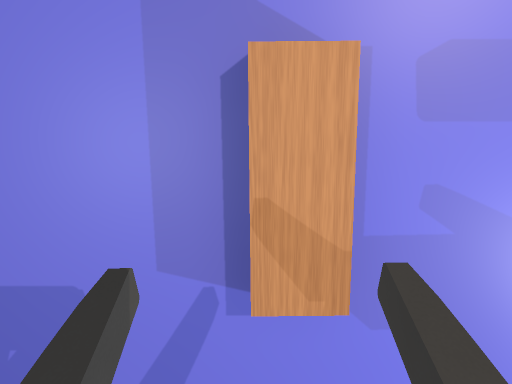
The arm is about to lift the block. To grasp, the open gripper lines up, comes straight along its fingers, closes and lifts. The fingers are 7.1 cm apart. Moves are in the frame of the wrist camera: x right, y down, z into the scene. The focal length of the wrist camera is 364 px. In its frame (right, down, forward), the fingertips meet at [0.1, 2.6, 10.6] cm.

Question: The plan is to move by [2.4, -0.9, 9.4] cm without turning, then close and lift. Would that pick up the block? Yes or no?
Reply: Yes

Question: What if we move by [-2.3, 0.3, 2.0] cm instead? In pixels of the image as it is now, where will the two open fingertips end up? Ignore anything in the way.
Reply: [88, 275] and [292, 271]

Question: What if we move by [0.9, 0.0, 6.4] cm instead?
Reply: [200, 248] and [352, 245]

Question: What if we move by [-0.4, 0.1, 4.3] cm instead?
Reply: [159, 259] and [333, 256]

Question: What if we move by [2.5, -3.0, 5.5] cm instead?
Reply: [234, 183] and [395, 180]

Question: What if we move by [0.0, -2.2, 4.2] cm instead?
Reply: [169, 202] and [345, 198]
